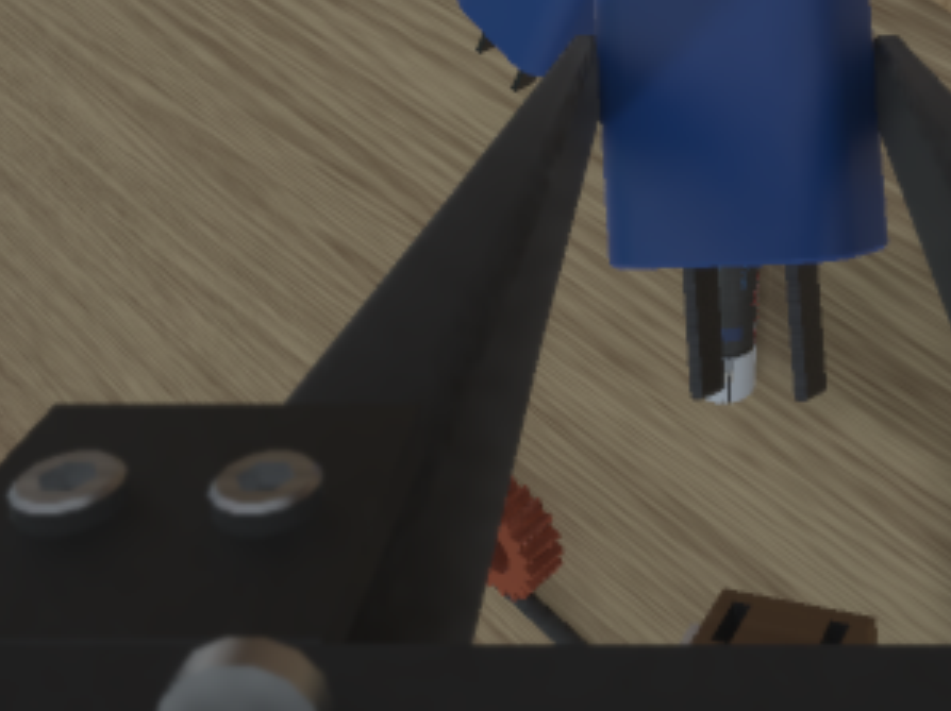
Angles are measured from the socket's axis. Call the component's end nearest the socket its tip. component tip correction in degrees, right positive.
1.9
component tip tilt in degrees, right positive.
-1.9
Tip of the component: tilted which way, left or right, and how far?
1.9° to the left
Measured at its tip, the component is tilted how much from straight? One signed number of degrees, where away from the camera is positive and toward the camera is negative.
-19.6°
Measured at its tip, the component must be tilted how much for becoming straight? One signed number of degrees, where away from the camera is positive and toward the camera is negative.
+19.6°
